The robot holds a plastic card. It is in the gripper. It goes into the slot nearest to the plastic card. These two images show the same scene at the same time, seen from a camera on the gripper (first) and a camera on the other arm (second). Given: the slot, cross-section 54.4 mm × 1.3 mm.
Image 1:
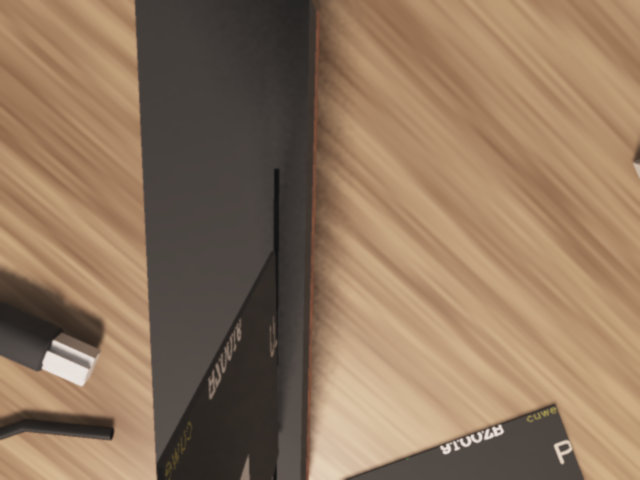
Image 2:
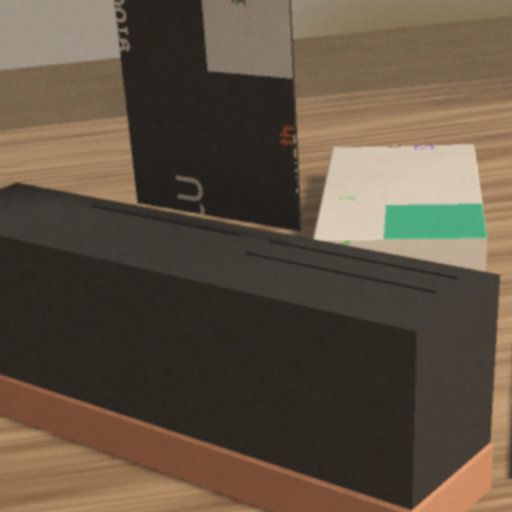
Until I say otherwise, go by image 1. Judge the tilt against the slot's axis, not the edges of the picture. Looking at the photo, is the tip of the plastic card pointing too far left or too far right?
It's pointing too far right.

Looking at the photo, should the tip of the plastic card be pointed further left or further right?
It should be pointed further left.

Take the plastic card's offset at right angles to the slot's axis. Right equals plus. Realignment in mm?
-5 mm

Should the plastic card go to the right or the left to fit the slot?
It should go to the left.

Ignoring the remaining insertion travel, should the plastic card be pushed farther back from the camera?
No.
